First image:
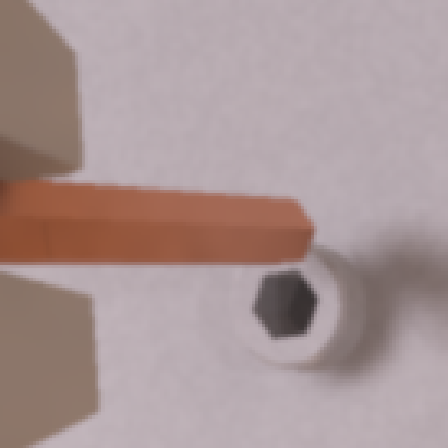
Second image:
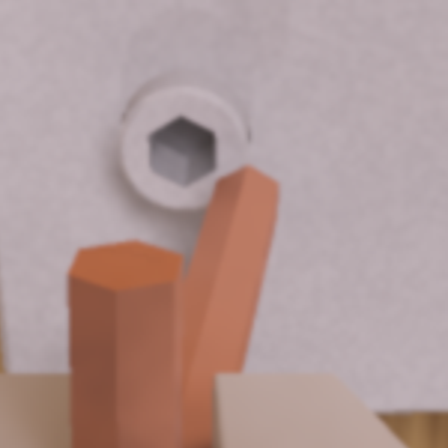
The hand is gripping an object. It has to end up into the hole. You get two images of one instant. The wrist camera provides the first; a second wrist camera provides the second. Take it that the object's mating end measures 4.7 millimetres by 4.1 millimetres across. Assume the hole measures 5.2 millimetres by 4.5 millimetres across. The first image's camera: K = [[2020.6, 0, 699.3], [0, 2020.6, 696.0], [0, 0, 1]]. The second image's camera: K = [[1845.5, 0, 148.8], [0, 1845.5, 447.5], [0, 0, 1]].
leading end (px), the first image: (285, 232)
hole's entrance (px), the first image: (285, 304)
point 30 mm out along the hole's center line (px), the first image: (44, 270)
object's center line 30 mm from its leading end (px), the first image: (44, 223)
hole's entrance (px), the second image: (182, 152)
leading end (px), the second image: (247, 196)
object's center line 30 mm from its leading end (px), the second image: (188, 417)
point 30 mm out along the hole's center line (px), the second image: (152, 357)
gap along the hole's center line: 2.9 mm
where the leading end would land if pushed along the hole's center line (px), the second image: (248, 179)
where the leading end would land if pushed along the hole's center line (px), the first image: (304, 236)
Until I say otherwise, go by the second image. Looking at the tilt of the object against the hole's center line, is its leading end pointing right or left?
right
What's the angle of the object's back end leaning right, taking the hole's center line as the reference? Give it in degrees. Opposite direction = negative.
-5
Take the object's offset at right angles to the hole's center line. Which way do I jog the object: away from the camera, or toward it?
toward
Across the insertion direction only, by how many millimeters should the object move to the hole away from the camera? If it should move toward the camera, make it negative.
-1.5 mm
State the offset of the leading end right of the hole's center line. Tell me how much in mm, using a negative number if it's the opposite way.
+4.6
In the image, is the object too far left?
No
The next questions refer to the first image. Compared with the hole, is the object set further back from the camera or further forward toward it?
Further forward
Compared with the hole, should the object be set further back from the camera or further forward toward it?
Further back
